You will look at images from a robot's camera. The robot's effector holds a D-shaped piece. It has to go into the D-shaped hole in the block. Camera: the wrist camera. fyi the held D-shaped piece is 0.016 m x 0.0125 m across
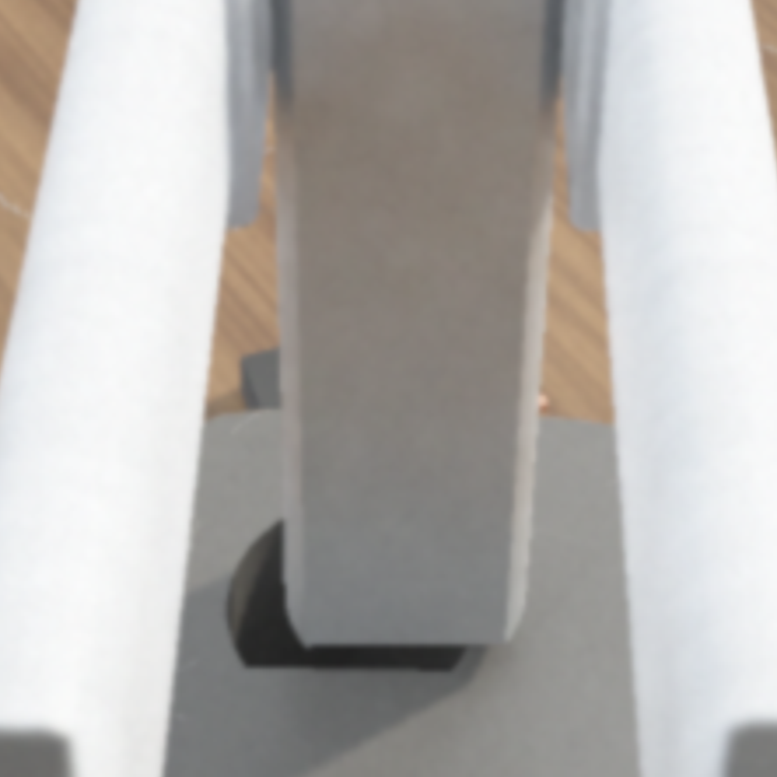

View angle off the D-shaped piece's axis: 37°
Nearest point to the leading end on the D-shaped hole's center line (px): (353, 587)
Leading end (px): (406, 585)
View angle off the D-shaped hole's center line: 33°
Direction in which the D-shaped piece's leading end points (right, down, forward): [-0.06, 0.81, 0.58]
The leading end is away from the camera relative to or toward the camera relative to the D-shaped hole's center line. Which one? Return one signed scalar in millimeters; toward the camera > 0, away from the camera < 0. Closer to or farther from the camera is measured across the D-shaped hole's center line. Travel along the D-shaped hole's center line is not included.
0
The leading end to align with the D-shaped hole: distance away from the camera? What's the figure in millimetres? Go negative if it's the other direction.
0
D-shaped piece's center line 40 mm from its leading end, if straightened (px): (444, 169)
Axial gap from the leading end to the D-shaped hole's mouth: 2 mm
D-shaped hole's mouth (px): (351, 604)
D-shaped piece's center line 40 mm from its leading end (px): (415, 140)
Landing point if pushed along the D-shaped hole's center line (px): (405, 602)
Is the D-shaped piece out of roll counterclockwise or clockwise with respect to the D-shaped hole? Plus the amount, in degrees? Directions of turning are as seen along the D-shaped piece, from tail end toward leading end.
0°
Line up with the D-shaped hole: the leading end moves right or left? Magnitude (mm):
Left, 4 mm
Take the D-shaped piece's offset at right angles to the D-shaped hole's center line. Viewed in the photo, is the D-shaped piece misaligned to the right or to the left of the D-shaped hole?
Right
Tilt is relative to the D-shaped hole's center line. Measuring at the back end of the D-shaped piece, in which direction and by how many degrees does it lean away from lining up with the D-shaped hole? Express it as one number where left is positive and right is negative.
+2°
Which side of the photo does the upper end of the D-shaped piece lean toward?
The left.
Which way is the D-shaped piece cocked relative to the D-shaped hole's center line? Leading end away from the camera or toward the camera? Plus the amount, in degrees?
Toward, 3°
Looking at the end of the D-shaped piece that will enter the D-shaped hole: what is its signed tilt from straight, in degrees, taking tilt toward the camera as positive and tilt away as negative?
3°
